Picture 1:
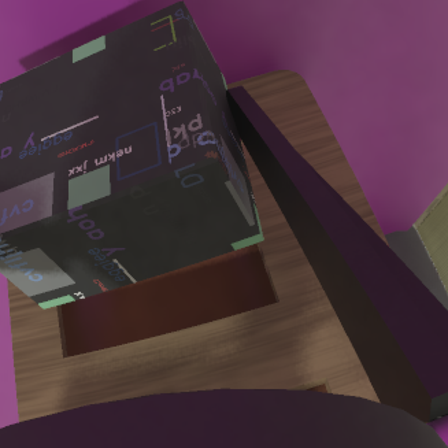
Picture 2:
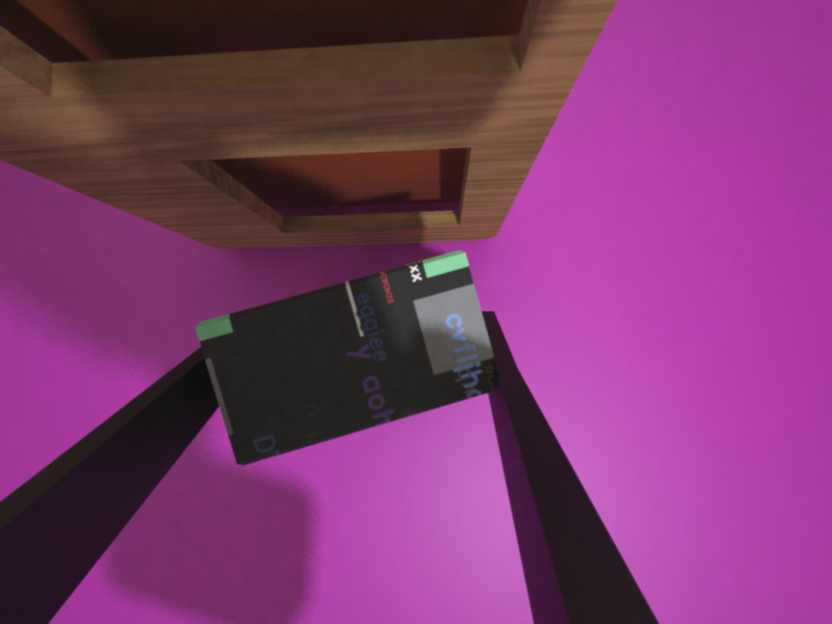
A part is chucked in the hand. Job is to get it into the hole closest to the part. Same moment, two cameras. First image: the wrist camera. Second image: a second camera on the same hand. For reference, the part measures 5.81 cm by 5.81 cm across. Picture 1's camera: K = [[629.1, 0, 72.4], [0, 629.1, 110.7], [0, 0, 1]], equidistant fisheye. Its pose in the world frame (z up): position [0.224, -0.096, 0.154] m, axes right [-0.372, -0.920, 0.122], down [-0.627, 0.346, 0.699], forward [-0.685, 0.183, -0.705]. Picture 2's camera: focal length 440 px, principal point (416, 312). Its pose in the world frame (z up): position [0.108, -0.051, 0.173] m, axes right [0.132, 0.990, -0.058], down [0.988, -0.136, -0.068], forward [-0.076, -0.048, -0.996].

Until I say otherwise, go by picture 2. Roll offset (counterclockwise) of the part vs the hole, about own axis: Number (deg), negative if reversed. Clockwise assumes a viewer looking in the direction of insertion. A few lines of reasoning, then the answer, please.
Across its leading end, its midline runs from (244, 317) to (443, 262)
Matched to the hole, that would run from (248, 316) to (443, 261)
So it's rolled about 6° clockwise
So: -6
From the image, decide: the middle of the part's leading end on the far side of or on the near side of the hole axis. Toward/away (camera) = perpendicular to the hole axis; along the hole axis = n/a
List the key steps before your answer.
Picture 2: leading end at (345, 289), hole at (352, 201)
Picture 1: leading end at (142, 189), hole at (149, 240)
Let g be the gap along the axis, d the offset away from picture 2's camera, and s the offset to the right in picture 2
s ≈ -2.3 mm
In picture 2 it looks 23.4 mm out along the axis: 0.95 g + 0.31 d = 23.4
In picture 1 it looks 13.6 mm out along the axis: 0.53 g + 0.81 d + 0.24 s = 13.6
Solving: g = 24.1 mm, d = 1.7 mm
So: Far side
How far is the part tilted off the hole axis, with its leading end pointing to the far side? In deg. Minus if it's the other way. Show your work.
If it were straight, the part would be seen about 83° from end-on
It's seen about 87° from end-on
Its rear end leans 87 - 83 = 4° to the far side, so its leading end points to the near side
So: -4
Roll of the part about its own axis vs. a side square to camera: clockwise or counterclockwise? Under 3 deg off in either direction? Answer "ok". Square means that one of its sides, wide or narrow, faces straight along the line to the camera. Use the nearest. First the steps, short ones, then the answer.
Across its leading end, its midline runs from (244, 317) to (443, 262)
Square to the camera, that would run from (241, 317) to (441, 262)
So it's rolled about 5° counterclockwise
So: Counterclockwise
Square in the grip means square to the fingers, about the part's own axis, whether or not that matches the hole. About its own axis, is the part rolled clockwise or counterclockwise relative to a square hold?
Clockwise
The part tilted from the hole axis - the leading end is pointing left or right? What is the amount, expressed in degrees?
15 deg left
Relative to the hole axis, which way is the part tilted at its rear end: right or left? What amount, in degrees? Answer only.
15 deg right
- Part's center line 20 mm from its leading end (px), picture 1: (107, 143)
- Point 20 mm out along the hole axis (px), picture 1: (137, 204)
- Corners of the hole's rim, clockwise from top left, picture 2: (179, 161), (471, 147), (459, 226), (283, 232)
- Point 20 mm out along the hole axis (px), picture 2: (353, 273)
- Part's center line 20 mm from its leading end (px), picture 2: (365, 358)
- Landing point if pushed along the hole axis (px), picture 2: (344, 203)
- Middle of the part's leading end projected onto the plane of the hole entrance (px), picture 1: (157, 235)
